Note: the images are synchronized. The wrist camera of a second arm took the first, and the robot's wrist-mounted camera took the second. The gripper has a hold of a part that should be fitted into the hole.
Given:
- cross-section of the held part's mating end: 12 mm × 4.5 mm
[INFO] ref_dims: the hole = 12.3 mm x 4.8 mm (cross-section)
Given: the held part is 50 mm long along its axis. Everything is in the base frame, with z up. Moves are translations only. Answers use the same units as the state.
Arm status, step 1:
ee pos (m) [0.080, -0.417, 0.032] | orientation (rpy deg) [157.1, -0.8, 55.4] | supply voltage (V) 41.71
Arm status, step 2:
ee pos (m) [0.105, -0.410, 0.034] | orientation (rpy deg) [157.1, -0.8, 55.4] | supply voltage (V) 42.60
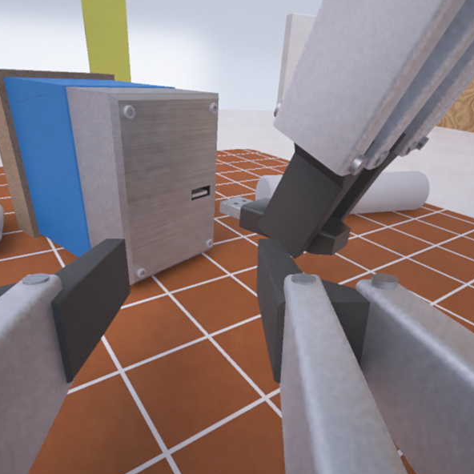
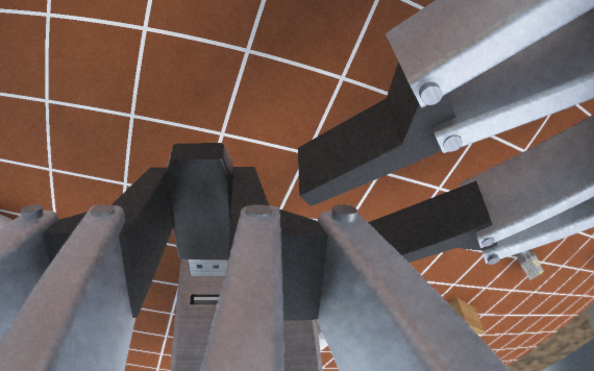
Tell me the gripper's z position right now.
0.034 m
